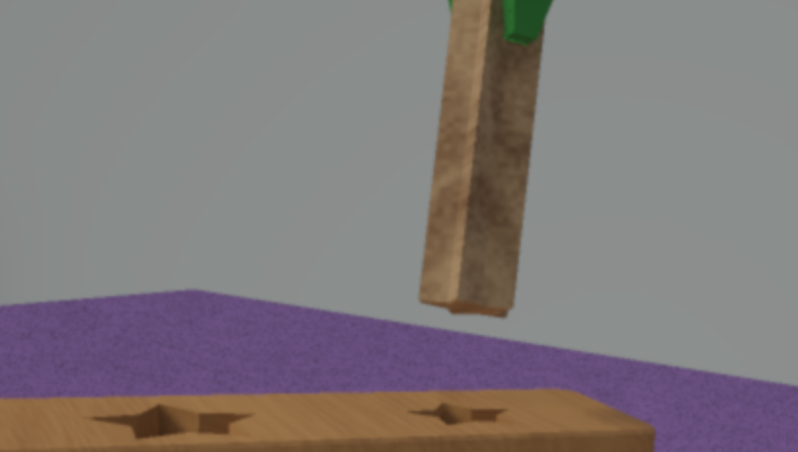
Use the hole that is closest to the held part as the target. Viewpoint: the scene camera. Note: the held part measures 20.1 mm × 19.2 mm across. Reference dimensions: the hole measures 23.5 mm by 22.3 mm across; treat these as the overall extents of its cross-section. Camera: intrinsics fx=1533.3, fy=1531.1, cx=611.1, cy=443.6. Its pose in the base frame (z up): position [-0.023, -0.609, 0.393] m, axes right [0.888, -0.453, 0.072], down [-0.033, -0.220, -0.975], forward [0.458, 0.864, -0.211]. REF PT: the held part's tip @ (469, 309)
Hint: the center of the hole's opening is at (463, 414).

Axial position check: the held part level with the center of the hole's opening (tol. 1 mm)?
no
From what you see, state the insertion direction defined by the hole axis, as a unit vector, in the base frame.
[0.00, 0.00, -1.00]
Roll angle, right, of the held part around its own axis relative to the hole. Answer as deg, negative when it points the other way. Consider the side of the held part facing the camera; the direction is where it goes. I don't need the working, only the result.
-1
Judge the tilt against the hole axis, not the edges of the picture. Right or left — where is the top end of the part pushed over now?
It is pushed over to the right.
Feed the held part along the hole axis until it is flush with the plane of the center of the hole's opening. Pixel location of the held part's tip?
(463, 408)
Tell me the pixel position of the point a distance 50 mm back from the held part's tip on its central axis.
(495, 74)
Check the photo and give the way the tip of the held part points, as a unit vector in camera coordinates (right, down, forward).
[-0.10, 0.99, -0.09]
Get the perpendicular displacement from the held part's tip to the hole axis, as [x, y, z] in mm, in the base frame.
[-2.3, -5.7, 0.0]
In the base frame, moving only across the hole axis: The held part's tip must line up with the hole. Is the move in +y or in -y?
-y
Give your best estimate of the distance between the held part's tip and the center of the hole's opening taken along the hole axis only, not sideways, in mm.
20.9 mm
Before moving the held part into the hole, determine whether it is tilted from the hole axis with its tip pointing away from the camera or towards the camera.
towards
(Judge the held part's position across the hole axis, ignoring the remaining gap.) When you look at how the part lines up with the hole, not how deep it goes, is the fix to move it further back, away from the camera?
No
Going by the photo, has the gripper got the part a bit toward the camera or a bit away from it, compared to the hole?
A bit away from the camera, 6.1 mm.
